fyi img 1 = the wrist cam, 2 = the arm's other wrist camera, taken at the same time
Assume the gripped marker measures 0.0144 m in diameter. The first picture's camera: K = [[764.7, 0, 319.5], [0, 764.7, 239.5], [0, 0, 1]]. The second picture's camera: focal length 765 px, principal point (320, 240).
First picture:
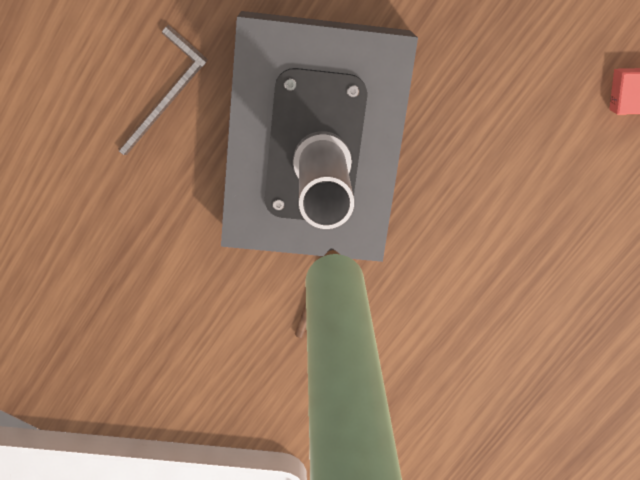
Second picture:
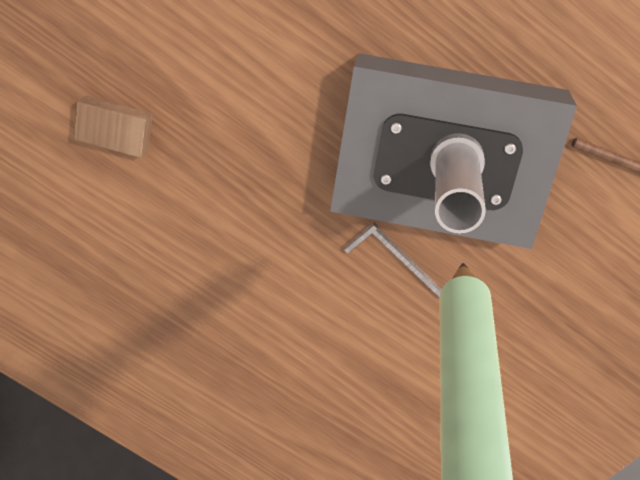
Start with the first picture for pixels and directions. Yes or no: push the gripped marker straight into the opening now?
Yes. It's lined up and straight, so guide it straight in.

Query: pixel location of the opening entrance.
(326, 203)

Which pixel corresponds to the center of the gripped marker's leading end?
(331, 250)

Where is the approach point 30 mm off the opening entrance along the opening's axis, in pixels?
(330, 239)

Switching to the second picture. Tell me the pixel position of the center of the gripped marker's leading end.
(463, 265)

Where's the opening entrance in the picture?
(460, 211)

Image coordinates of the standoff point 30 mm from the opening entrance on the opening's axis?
(462, 252)

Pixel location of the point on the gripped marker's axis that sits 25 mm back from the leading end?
(465, 309)

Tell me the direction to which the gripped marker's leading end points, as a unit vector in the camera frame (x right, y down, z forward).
[0.13, -0.46, 0.88]

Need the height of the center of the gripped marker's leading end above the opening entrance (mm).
38.3

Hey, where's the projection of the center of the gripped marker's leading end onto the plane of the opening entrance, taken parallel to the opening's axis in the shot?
(460, 211)

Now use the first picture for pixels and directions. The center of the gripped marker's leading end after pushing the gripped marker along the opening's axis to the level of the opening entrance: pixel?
(326, 203)
